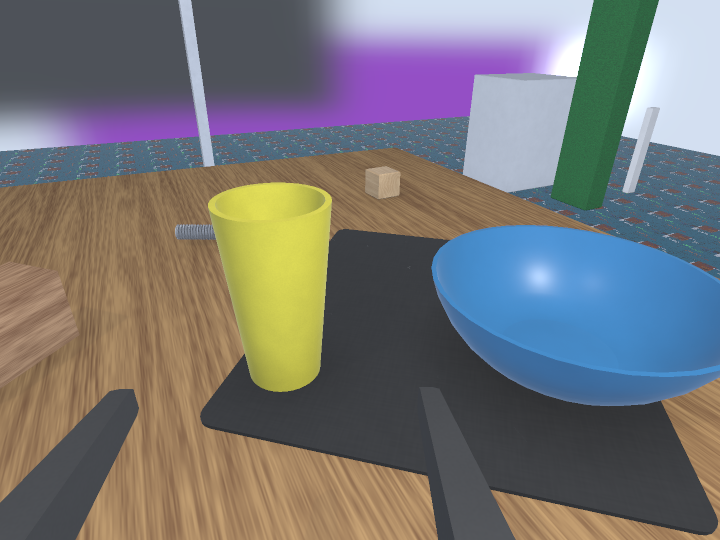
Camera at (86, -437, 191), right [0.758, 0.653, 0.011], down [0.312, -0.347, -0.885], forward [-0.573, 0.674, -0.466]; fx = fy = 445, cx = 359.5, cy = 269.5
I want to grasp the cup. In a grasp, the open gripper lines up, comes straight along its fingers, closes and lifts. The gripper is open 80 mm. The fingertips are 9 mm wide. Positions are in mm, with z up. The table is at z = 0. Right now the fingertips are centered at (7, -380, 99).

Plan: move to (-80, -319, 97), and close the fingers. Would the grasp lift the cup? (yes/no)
no

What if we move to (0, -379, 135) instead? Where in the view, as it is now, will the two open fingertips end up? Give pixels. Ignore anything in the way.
(94, 279) and (405, 279)

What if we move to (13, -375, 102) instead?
(161, 390) and (445, 388)
